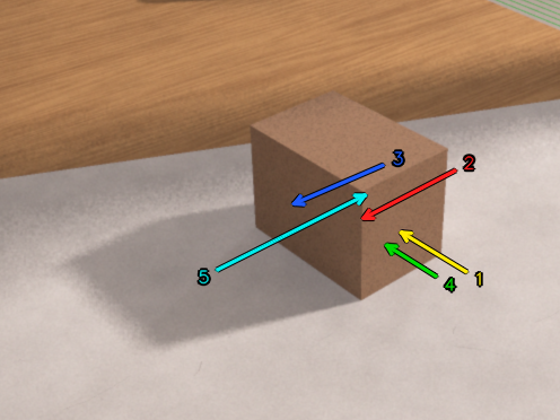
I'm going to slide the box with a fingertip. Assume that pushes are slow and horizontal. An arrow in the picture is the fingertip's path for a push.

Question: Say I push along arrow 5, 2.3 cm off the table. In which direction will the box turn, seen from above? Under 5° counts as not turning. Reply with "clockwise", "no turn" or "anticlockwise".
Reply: anticlockwise
